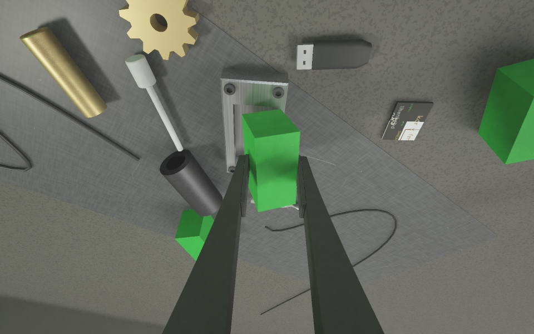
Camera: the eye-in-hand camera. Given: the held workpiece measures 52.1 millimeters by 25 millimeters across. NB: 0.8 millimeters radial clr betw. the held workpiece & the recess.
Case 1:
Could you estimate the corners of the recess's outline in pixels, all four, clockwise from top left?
[232, 104], [275, 107], [269, 166], [234, 164]

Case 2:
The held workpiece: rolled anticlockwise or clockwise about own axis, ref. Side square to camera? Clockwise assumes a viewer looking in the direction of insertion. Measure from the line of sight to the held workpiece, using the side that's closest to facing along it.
Clockwise

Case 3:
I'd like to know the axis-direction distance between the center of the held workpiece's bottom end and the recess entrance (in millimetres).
8.9 mm

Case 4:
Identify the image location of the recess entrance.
[252, 138]

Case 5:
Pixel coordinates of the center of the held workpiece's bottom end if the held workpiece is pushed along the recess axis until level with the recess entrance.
[262, 139]

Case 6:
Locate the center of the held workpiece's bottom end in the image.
[262, 147]

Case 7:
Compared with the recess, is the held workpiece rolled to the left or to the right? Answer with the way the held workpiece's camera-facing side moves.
Left

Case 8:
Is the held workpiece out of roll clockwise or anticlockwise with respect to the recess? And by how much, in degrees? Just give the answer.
Anticlockwise, 3°

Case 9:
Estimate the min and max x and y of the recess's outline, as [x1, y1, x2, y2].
[232, 104, 275, 166]

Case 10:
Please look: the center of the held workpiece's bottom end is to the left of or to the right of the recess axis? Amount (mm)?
Right, 6.9 mm

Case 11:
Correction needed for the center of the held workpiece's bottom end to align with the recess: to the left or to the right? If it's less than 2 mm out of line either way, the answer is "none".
Left

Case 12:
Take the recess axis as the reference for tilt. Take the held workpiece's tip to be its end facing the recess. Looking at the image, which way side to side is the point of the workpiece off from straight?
Left

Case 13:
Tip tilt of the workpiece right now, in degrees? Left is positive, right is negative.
+17°

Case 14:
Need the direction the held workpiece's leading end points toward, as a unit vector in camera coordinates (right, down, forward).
[-0.29, -0.54, 0.79]

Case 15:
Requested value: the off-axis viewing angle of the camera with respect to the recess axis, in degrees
40°

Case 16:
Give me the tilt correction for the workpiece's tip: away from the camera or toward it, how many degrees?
Toward the camera, 13°

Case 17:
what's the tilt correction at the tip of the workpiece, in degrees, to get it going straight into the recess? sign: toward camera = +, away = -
+13°
